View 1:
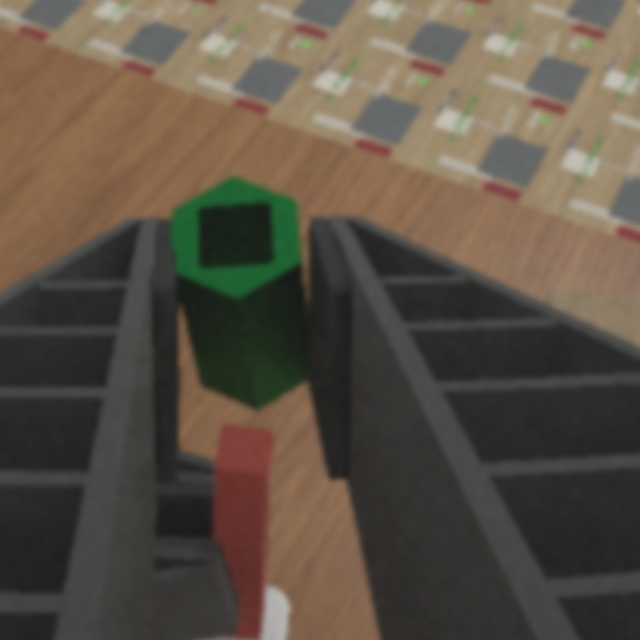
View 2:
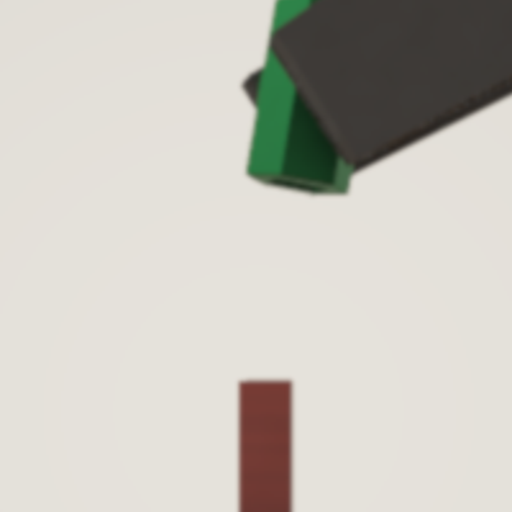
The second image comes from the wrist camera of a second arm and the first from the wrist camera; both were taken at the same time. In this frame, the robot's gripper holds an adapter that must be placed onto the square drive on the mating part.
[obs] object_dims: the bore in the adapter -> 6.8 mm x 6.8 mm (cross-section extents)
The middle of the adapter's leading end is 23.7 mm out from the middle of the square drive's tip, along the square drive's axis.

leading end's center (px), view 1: (255, 355)
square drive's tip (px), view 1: (244, 448)
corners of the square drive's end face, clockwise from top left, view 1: (221, 423), (274, 429), (268, 474), (213, 467)
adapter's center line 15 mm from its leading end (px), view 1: (242, 280)
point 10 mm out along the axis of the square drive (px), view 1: (245, 399)
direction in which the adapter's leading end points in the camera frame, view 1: [0.07, 0.63, 0.78]
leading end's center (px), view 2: (297, 186)
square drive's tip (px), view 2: (265, 381)
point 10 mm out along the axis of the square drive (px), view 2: (265, 296)
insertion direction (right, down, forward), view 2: [0.00, 1.00, -0.01]
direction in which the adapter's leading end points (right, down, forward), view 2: [-0.17, 0.98, 0.06]
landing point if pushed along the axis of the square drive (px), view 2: (297, 381)
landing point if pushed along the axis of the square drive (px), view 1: (252, 477)
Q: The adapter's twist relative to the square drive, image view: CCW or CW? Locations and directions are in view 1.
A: CCW
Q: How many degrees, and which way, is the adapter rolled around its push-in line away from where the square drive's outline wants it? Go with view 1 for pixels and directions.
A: 9° counterclockwise.
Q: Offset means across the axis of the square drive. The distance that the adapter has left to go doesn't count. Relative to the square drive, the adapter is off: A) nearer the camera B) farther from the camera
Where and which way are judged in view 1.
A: A
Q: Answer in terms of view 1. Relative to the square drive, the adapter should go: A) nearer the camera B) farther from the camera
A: B
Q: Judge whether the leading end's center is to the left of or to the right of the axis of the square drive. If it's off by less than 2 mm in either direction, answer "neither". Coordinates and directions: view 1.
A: neither
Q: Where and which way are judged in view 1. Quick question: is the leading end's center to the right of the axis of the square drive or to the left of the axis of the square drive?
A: right
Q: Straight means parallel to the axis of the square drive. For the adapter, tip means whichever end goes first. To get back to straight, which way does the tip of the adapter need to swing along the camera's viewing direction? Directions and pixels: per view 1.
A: Toward the camera
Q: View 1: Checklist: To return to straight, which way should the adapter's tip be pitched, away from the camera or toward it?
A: The tip should be pitched 9° toward the camera.
